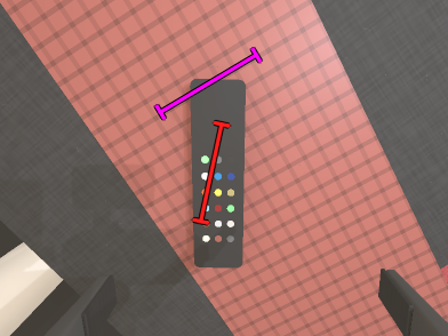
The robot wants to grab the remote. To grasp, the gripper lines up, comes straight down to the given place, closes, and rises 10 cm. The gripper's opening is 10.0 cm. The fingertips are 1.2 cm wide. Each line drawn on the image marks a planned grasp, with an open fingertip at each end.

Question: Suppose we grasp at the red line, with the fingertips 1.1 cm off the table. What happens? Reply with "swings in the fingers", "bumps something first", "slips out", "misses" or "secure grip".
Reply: bumps something first
